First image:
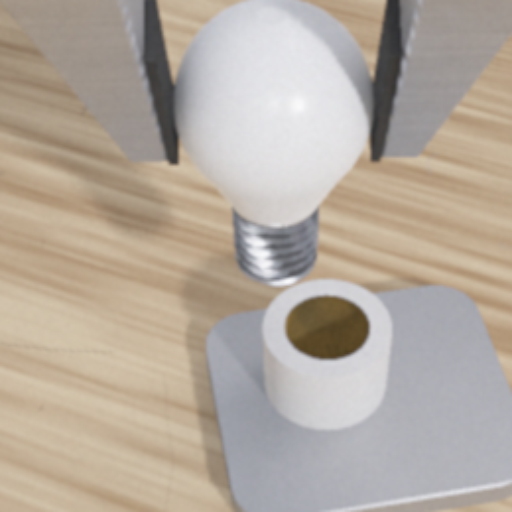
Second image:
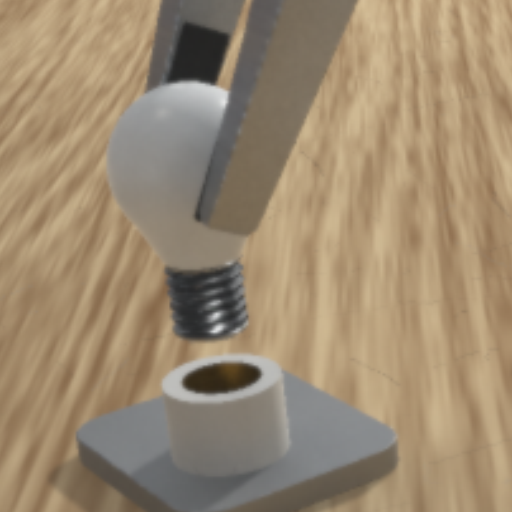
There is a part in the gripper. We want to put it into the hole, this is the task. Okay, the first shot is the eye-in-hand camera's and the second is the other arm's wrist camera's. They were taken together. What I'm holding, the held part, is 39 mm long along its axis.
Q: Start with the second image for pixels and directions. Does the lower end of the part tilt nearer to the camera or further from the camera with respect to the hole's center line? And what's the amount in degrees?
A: 0°

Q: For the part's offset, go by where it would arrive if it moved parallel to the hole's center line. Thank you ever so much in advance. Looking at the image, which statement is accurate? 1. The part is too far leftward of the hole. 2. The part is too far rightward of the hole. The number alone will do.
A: 1

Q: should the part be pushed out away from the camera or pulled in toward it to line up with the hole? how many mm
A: pushed out away from the camera, 8 mm

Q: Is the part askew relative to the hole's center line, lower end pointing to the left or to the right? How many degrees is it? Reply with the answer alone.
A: 0°
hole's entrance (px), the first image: (327, 326)
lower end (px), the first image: (276, 257)
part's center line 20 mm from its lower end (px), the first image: (274, 146)
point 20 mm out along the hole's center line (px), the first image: (331, 229)
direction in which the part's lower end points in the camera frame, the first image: [0.01, 0.60, 0.80]
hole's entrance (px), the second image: (221, 377)
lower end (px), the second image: (211, 328)
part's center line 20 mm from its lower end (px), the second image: (195, 206)
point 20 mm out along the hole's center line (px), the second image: (206, 261)
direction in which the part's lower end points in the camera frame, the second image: [0.06, 0.93, 0.37]
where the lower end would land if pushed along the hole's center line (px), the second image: (220, 397)
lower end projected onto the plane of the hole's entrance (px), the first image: (277, 313)
